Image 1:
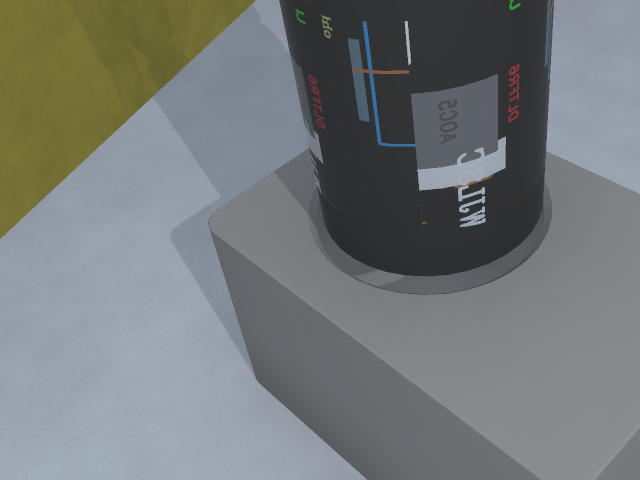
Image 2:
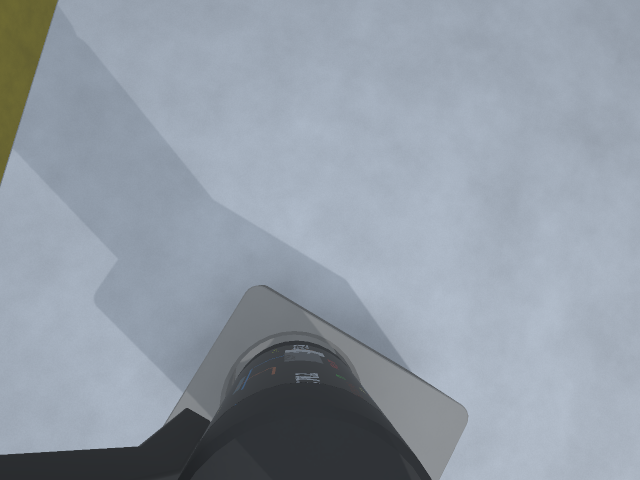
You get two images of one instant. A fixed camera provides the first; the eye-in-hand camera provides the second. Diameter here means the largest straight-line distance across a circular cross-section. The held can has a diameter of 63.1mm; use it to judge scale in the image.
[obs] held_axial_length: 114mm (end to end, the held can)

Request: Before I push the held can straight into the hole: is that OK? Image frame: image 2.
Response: Yes. It's lined up and straight, so slide it straight in.
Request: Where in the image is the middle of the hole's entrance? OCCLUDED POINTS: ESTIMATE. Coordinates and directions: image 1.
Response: (427, 204)
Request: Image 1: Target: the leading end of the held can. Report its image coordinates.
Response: (430, 202)
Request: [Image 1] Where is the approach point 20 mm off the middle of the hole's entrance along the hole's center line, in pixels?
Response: (425, 150)
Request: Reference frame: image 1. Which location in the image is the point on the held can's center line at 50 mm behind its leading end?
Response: (418, 50)
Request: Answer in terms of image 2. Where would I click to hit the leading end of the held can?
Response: (295, 406)
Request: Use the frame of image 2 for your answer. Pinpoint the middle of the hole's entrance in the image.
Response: (293, 404)
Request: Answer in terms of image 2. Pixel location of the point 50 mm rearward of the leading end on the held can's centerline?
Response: (297, 446)
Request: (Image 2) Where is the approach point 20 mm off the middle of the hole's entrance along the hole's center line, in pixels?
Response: (295, 418)
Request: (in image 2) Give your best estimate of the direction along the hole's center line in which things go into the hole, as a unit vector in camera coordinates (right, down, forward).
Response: [-0.11, 0.11, 0.99]
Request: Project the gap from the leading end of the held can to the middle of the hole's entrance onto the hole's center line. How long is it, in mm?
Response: 1.3 mm
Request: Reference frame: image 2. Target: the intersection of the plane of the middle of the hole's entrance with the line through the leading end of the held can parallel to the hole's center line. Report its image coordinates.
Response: (295, 405)
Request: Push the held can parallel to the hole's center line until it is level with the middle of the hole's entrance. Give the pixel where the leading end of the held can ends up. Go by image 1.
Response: (430, 206)
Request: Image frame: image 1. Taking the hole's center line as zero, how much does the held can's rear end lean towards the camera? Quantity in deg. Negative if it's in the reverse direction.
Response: -1
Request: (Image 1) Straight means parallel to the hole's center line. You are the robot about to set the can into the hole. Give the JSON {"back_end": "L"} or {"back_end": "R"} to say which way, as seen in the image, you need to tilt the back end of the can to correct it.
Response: {"back_end": "R"}
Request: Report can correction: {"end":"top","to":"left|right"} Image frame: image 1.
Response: {"end":"top","to":"right"}
